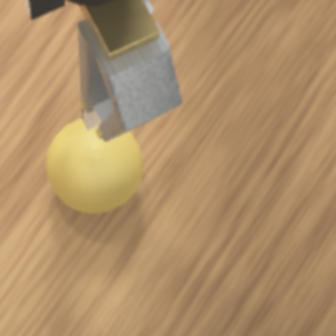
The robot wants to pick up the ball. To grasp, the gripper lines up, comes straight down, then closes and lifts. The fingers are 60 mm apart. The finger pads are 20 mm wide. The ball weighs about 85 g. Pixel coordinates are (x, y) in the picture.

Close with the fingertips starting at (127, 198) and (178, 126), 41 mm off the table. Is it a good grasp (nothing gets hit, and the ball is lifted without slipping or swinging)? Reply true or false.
false
